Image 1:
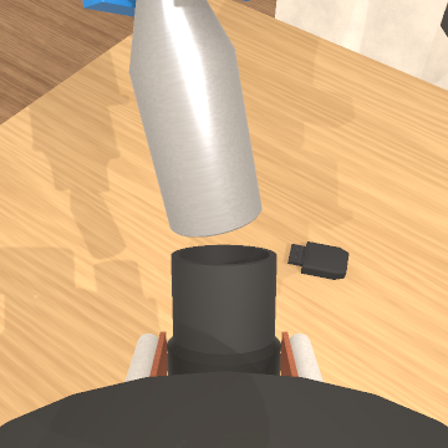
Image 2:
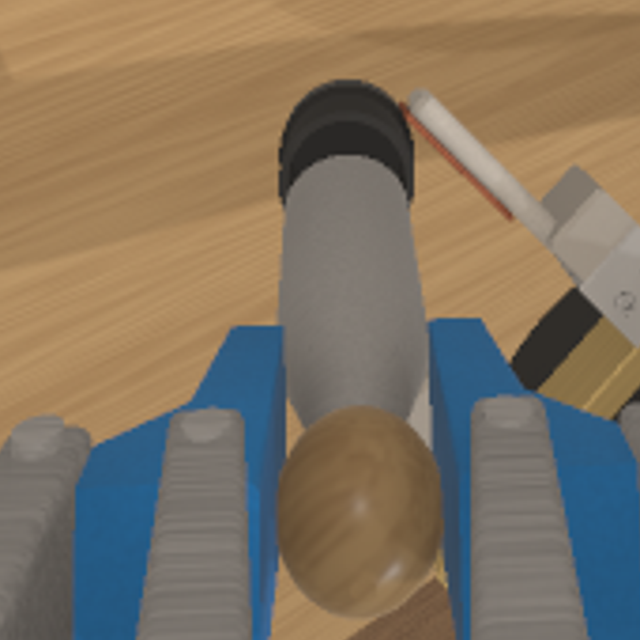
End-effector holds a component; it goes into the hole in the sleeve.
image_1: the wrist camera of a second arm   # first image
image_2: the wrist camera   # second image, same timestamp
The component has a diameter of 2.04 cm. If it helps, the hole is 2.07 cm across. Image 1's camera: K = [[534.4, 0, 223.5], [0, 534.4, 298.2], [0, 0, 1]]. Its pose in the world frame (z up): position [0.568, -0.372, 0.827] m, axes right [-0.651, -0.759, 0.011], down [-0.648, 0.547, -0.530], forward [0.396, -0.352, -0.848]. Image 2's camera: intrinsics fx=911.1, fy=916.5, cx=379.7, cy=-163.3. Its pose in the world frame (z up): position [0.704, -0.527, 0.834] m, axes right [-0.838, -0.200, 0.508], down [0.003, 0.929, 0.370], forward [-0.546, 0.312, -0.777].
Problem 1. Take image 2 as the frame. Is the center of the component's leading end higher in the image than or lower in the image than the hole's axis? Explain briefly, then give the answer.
Leading end at [346, 210], hole at [346, 182]
Gap along the axis ≈ 8.4 mm
Pushed straight in, it lands at [346, 196]
Its miss has a component of 14.6 px toward the bottom of the picture
Scale that way ≈ 6.0 px/mm
Offset = 14.6 / 6.0 = 2.4 mm
So: lower

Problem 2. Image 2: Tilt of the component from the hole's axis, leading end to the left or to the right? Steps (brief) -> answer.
Leading end at [346, 210]
50 mm back along its center line: [358, 475]
If it were straight, that would be at [345, 339]
The difference has a component of 14.0 px to the right
At about 9.03 px/mm, that's 14.0 / 9.03 = 1.6 mm
Its tail end leans asin(1.6 / 50) = 2° that way, so its leading end points to the left
So: left

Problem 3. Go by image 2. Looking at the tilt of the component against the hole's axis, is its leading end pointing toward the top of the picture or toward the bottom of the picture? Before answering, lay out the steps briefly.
Leading end at [346, 210]
50 mm back along its center line: [358, 475]
If it were straight, that would be at [345, 339]
The difference has a component of 146.8 px toward the bottom of the picture
At about 9.7 px/mm, that's 146.8 / 9.7 = 15.1 mm
Its tail end leans asin(15.1 / 50) = 18° that way, so its leading end points toward the top of the picture
So: up
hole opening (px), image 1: [223, 254]
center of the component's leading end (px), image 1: [216, 217]
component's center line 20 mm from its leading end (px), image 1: [195, 125]
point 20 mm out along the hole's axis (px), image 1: [223, 162]
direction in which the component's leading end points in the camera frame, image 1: [0.19, 0.85, 0.49]
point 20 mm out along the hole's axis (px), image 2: [346, 215]
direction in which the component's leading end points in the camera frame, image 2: [-0.06, -0.19, 0.98]
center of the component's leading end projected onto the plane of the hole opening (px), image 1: [216, 255]

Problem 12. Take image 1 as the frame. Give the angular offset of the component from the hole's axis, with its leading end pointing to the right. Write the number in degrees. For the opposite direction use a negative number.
11

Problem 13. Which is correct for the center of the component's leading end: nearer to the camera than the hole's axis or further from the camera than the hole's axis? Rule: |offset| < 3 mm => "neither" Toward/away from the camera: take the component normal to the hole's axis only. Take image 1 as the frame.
neither

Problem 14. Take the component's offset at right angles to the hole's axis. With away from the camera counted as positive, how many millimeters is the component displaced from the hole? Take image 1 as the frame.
-1.7 mm
